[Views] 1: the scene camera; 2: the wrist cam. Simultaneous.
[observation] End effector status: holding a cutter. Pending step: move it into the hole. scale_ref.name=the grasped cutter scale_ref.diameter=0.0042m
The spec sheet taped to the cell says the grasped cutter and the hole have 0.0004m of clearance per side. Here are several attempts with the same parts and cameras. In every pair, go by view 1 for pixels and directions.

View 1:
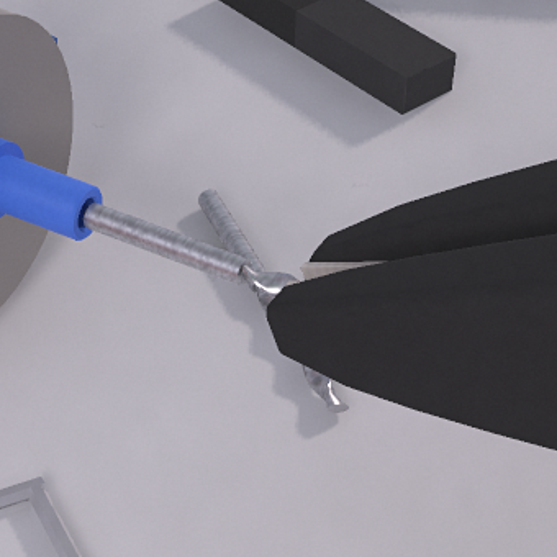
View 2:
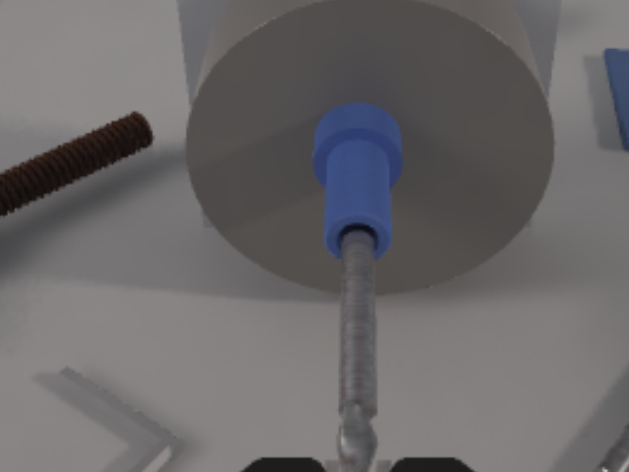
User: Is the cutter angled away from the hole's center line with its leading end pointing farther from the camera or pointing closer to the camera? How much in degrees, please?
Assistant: 0°
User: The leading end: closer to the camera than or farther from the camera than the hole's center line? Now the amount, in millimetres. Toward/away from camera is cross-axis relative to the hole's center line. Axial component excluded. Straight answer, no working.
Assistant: 0 mm
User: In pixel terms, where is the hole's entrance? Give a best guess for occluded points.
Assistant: (88, 214)
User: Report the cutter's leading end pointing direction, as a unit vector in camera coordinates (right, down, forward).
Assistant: [-0.87, -0.36, 0.35]

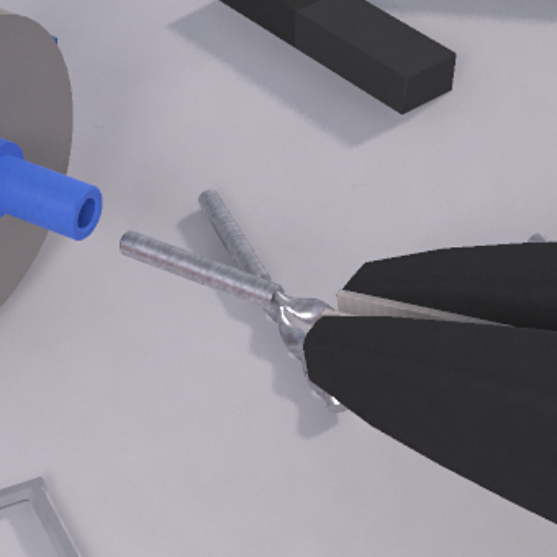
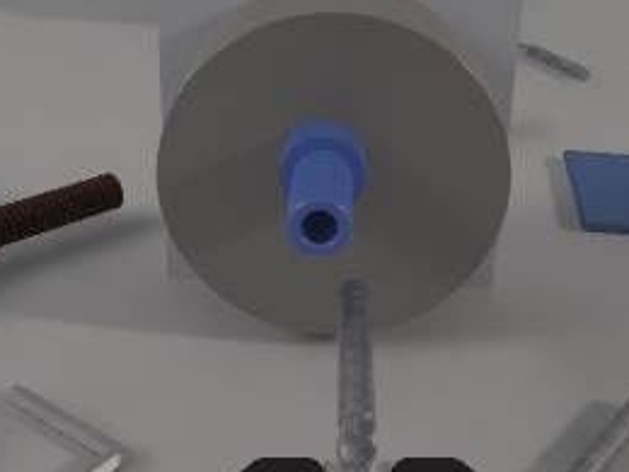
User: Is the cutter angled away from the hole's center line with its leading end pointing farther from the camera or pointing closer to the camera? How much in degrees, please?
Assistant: 0°
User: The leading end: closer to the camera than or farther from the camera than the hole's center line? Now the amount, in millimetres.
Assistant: farther, 9 mm
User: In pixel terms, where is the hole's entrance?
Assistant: (88, 214)
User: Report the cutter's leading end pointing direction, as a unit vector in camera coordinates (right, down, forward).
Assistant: [-0.87, -0.35, 0.35]
